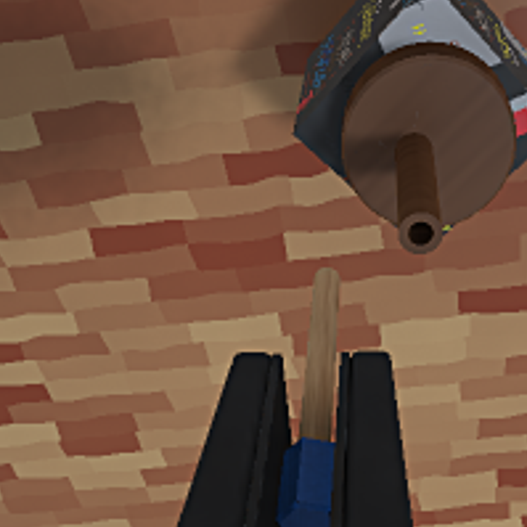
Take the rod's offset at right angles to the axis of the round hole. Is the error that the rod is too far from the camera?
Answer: No
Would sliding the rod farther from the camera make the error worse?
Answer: No
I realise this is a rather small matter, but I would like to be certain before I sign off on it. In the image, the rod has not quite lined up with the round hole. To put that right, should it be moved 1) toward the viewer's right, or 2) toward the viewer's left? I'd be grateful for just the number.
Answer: 1
